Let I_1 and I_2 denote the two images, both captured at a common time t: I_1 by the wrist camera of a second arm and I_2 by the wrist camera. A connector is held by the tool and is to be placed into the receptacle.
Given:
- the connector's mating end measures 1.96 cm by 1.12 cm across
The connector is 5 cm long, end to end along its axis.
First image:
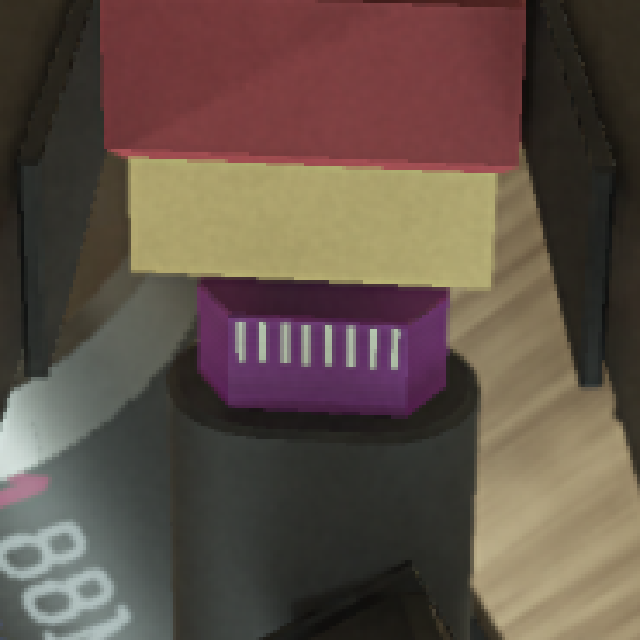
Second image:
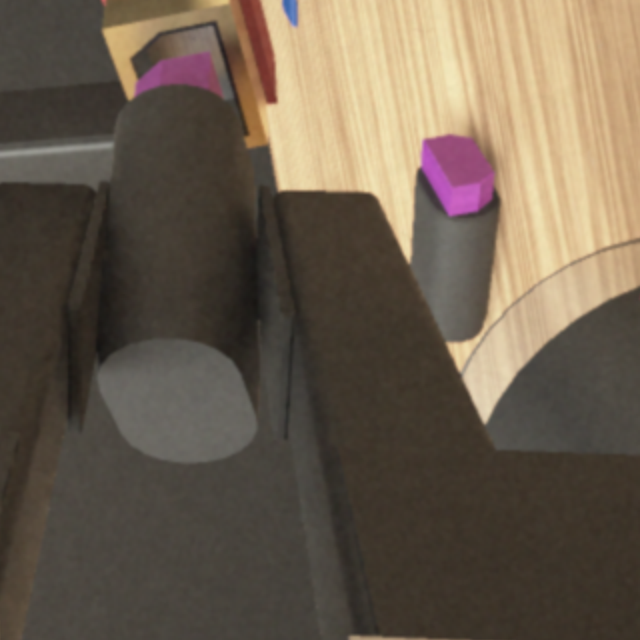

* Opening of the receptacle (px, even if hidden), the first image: [319, 221]
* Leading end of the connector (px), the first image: [323, 281]
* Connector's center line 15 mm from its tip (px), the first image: [322, 443]
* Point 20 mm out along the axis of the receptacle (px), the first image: [318, 440]
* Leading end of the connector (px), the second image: [187, 111]
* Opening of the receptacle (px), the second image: [188, 89]
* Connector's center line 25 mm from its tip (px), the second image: [183, 240]
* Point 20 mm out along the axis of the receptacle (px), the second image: [185, 185]
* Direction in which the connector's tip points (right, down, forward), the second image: [0.05, -0.71, 0.70]
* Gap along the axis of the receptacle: 5 mm
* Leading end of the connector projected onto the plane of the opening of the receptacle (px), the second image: [187, 87]
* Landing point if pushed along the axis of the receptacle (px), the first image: [324, 221]
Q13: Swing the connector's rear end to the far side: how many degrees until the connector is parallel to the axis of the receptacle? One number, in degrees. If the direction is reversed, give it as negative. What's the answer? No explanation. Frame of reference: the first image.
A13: 0
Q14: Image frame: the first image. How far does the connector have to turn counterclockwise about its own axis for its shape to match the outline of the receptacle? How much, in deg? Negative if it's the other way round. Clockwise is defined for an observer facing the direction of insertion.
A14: 0
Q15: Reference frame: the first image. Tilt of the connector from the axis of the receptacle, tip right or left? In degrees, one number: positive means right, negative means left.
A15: 0
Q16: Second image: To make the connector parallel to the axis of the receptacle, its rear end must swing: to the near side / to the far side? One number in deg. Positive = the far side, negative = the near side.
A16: 0
